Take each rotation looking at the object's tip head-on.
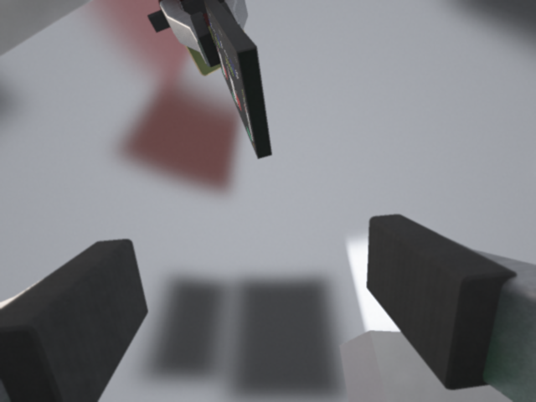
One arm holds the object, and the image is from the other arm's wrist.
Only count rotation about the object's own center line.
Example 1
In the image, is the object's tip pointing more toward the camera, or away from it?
Toward

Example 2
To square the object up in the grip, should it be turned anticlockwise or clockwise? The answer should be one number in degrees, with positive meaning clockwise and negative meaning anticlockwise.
-7

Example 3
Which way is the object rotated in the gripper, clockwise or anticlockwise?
Clockwise
